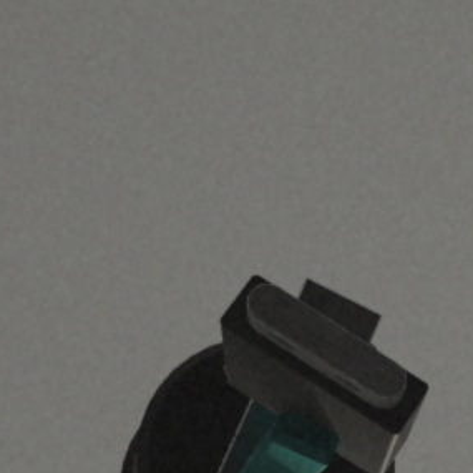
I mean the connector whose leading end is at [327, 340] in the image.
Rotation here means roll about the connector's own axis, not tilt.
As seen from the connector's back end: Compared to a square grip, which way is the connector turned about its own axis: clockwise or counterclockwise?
counterclockwise

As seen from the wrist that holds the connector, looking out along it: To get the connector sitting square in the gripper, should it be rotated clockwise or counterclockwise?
clockwise
